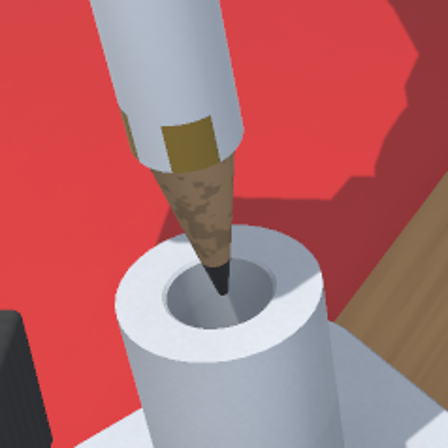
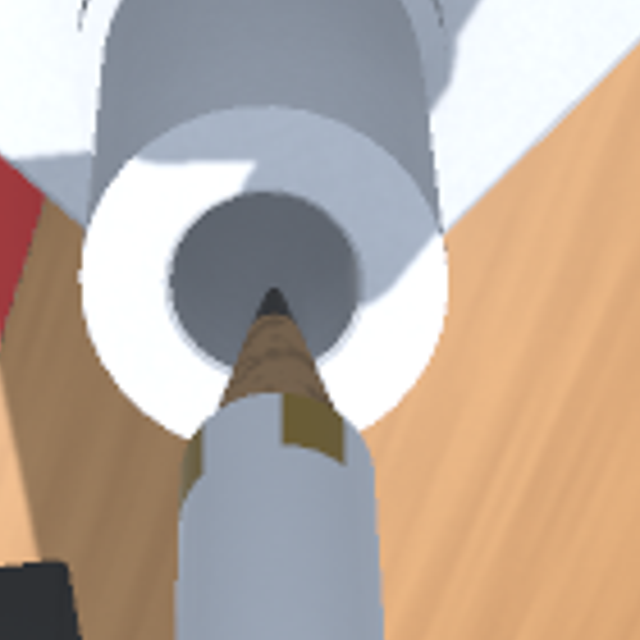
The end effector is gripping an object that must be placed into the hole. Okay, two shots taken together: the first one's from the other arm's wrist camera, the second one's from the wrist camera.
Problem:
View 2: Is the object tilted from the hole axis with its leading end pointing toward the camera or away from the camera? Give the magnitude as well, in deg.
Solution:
toward, 3.9°

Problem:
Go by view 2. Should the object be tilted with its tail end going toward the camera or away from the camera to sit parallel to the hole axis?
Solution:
toward

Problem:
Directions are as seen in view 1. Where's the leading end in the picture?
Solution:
[223, 291]

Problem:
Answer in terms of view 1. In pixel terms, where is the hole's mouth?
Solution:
[219, 290]

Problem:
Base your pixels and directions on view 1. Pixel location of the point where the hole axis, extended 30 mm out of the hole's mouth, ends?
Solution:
[173, 66]

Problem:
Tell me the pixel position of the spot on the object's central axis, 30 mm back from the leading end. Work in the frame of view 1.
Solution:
[173, 80]

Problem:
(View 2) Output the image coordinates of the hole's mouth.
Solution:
[264, 287]

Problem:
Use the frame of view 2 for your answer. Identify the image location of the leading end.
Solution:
[273, 296]

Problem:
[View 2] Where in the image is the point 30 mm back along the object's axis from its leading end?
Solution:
[278, 543]

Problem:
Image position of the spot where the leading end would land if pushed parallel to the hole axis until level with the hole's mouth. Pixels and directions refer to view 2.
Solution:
[273, 294]

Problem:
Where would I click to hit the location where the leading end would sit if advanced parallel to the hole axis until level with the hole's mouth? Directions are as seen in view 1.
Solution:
[223, 293]

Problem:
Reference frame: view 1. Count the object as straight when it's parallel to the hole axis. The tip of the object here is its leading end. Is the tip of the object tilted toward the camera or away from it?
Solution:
away

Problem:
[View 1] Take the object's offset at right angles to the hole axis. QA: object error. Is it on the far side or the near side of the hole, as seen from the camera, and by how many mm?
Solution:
Near side, 0.7 mm

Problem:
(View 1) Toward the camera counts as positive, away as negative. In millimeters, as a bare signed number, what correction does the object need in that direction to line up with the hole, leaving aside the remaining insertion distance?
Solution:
-0.7
